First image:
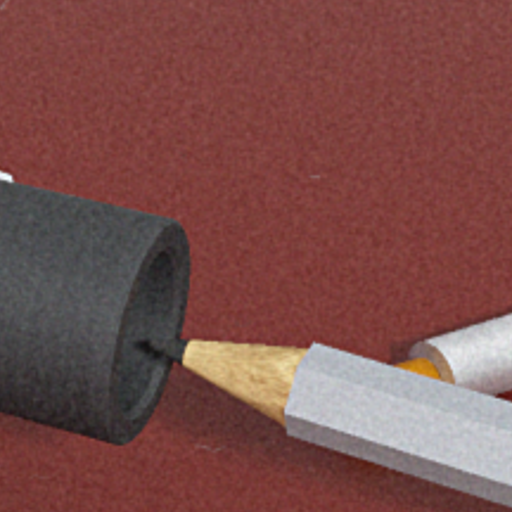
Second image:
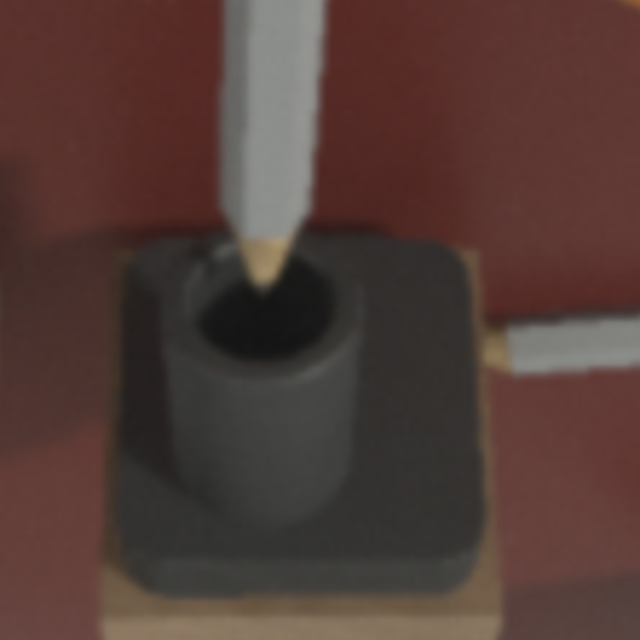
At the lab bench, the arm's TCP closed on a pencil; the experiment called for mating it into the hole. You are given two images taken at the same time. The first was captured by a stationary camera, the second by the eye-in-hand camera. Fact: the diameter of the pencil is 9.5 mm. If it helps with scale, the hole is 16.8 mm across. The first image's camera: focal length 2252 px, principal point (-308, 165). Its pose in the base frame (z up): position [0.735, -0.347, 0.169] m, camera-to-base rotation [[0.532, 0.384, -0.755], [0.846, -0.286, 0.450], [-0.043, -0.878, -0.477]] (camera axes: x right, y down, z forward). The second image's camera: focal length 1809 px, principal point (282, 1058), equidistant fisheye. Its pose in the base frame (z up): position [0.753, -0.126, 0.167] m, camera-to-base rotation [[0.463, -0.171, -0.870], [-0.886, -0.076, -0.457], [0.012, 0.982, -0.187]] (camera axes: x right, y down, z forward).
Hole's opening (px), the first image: (151, 333)
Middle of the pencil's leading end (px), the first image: (152, 342)
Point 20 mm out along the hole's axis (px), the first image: (346, 383)
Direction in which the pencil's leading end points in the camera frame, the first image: [-0.85, -0.26, 0.47]
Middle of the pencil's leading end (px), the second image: (261, 292)
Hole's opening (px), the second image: (261, 299)
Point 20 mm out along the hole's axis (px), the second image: (260, 197)
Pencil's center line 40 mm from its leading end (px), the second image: (271, 58)
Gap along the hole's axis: 0.2 mm
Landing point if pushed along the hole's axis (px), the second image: (261, 293)
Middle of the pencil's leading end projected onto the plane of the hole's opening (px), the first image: (150, 341)
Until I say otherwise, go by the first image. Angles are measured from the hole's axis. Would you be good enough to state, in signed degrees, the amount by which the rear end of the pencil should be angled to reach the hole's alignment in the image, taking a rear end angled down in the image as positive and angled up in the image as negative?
-3°
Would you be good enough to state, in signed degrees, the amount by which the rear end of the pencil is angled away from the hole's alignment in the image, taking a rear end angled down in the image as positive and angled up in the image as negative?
+3°
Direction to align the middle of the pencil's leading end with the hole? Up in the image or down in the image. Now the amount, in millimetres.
Up, 0.8 mm
